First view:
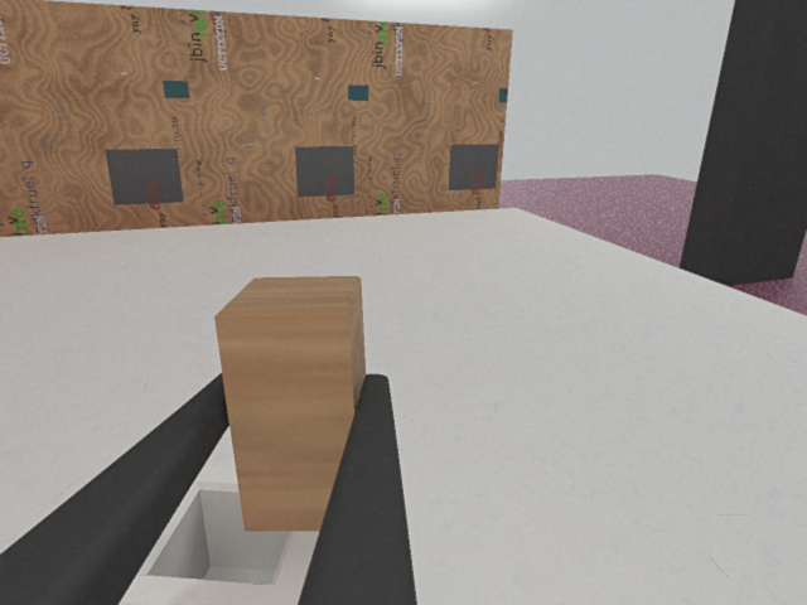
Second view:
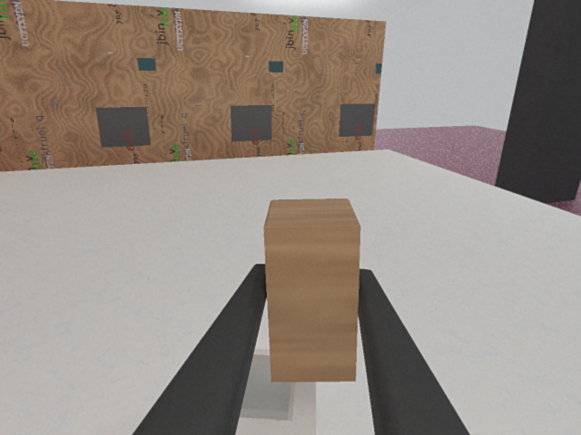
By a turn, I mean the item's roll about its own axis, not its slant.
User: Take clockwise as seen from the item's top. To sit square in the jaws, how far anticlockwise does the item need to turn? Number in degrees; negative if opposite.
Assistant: -3

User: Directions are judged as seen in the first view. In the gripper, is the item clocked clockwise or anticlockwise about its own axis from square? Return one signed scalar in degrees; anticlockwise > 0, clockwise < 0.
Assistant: 3

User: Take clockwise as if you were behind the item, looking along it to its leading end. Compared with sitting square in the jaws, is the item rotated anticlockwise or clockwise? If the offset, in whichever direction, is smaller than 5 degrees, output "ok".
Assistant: ok
